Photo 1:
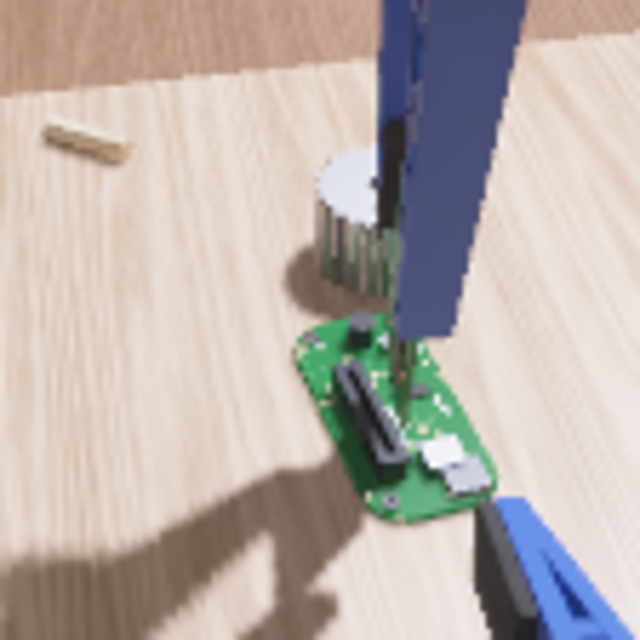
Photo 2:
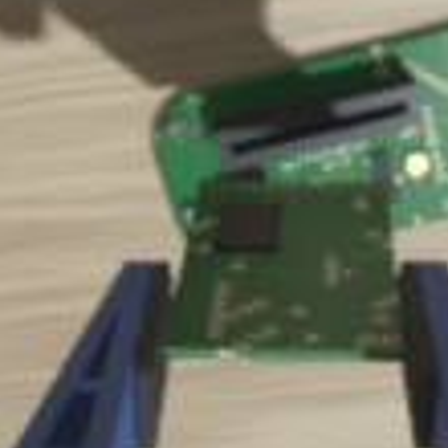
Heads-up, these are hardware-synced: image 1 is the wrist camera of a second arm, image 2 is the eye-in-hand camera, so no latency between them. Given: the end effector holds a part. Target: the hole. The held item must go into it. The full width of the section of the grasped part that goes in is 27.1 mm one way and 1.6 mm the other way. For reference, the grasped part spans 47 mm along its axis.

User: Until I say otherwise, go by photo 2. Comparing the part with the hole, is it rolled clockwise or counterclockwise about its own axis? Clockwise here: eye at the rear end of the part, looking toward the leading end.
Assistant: Clockwise
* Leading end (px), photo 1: [395, 384]
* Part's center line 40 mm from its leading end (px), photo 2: [284, 324]
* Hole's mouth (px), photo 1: [370, 409]
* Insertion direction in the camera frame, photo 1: [0.02, 0.67, 0.74]
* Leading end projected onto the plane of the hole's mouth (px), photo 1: [391, 421]
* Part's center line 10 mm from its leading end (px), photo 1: [398, 351]
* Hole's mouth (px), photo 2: [318, 129]
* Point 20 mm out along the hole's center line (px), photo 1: [375, 344]
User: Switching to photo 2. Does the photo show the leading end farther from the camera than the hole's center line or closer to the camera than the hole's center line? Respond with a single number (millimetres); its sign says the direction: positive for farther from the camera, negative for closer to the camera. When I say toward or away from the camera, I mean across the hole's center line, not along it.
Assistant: 4.1
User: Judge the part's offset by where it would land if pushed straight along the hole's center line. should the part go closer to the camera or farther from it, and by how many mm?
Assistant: closer to the camera, 4.1 mm
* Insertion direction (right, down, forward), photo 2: [0.01, -0.41, 0.91]
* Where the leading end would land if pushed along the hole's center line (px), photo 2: [293, 154]
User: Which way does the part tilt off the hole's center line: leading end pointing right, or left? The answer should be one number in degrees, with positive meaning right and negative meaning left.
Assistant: 1
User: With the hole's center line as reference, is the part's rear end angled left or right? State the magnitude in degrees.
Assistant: Left, 1°
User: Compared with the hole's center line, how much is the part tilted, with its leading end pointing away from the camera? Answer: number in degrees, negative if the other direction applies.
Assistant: 0
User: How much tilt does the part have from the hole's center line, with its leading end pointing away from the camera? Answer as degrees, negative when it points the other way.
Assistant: 0
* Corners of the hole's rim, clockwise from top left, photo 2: [228, 143], [405, 100], [408, 114], [232, 157]
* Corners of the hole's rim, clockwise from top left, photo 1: [344, 369], [353, 367], [398, 452], [388, 455]
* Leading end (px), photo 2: [293, 185]
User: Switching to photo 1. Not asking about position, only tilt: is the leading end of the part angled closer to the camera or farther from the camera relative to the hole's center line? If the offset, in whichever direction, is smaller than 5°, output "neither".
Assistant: neither
